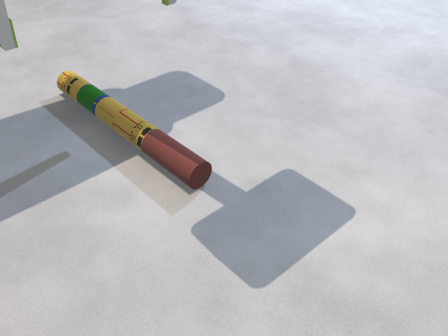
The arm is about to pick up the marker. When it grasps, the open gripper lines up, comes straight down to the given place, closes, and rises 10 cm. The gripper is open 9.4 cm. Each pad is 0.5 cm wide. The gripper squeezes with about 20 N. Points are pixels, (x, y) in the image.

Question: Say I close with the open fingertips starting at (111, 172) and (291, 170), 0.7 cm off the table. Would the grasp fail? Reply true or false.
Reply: true
